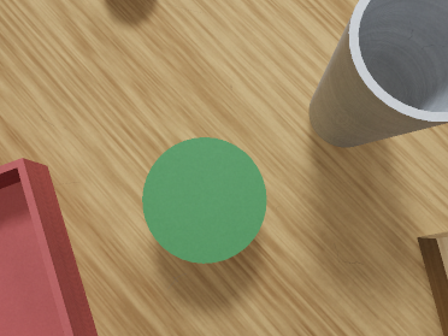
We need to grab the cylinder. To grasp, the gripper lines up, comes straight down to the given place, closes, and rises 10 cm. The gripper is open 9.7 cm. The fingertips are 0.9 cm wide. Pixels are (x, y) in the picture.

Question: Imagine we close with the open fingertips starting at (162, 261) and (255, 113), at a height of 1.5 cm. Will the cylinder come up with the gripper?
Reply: Yes
